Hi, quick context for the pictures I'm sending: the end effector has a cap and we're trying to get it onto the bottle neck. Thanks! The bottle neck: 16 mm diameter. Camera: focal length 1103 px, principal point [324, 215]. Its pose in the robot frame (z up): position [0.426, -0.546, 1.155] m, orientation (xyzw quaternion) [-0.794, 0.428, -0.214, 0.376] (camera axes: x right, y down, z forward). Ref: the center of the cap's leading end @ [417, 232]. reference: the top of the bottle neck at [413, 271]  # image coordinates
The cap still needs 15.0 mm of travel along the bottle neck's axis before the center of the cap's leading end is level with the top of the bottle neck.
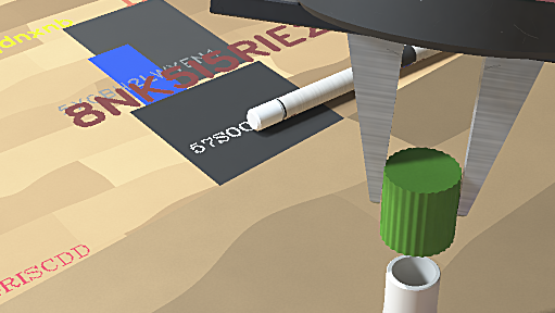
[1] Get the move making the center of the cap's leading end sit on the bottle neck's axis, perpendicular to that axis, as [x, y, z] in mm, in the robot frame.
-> [0.4, 0.2, 0.0]
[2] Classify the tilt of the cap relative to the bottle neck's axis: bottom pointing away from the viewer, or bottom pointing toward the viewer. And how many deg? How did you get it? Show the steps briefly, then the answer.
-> If it were straight, the cap would be seen about 51° from end-on
It's seen about 51° from end-on
Its top leans 51 - 51 = 0°
=> 0°
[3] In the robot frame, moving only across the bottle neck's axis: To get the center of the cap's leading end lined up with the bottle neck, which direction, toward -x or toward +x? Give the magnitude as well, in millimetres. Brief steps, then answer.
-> Move to the right ≈ 0.0 mm, along [0.43, -0.90, 0.00]
Move away from the viewer ≈ 0.4 mm, along [0.90, 0.43, 0.00]
x: 0.0 × 0.43 + 0.4 × 0.9 = 0.4 mm
=> +x, 0.4 mm
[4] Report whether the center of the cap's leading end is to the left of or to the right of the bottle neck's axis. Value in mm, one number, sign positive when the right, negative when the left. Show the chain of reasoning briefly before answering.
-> Bottom at [417, 232], bottle neck at [413, 271]
Gap along the axis ≈ 15.0 mm
Pushed straight on, it lands at [413, 272]
Its miss has a component of 0.1 px to the left
Scale that way ≈ 3.42 px/mm
Offset = 0.1 / 3.42 = 0.0 mm
=> 0.0
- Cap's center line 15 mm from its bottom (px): [420, 191]
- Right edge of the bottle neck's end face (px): [440, 273]
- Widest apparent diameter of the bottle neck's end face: 54 px
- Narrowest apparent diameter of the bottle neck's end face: 36 px
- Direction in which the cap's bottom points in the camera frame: [-0.02, 0.78, 0.63]
